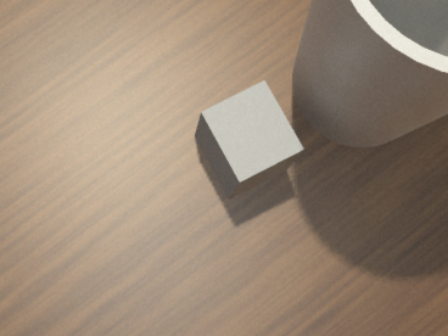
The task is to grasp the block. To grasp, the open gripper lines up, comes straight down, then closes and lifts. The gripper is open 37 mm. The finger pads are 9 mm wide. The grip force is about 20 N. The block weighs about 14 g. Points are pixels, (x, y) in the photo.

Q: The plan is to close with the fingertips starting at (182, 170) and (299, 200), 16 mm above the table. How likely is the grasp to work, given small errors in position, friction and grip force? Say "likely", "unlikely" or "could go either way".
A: unlikely
